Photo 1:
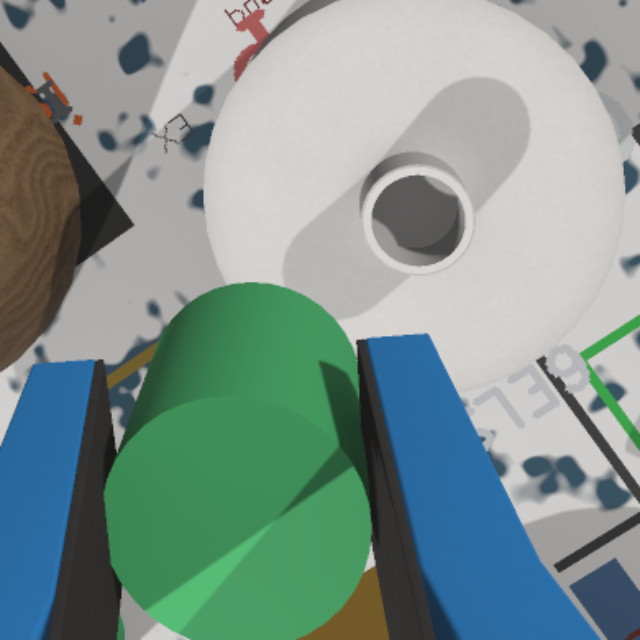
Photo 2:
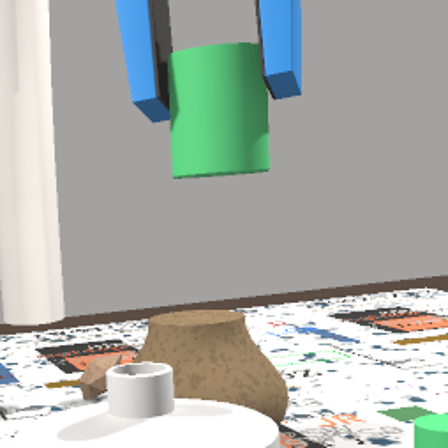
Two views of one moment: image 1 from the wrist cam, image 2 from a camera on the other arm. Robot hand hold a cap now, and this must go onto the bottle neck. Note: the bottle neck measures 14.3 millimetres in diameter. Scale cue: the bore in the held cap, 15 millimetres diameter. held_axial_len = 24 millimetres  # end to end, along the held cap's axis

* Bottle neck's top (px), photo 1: [418, 220]
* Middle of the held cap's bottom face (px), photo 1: [255, 382]
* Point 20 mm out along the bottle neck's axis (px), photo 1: [432, 265]
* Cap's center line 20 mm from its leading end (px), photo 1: [239, 494]
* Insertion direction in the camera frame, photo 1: [0.10, -0.09, 0.99]
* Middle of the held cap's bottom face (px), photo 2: [220, 174]
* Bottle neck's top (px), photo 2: [139, 369]
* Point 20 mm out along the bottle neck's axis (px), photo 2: [133, 276]
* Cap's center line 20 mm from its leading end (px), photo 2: [217, 73]
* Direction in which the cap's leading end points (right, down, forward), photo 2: [0.07, 0.99, 0.15]
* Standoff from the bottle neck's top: 39.5 mm
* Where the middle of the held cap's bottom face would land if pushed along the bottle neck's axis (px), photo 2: [228, 364]
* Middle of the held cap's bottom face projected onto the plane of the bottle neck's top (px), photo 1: [275, 263]
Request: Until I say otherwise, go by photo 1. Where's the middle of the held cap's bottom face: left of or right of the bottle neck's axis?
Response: Left
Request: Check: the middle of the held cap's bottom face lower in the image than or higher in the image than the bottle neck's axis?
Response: Lower
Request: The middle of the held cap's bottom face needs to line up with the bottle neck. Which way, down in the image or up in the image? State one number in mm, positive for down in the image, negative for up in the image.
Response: -5.9
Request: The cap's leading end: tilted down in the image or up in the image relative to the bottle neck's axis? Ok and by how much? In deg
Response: Up, 2°
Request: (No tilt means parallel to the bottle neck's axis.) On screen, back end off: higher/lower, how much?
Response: Lower, 2°
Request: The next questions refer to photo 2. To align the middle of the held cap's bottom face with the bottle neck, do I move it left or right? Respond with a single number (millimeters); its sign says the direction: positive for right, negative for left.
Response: -18.8
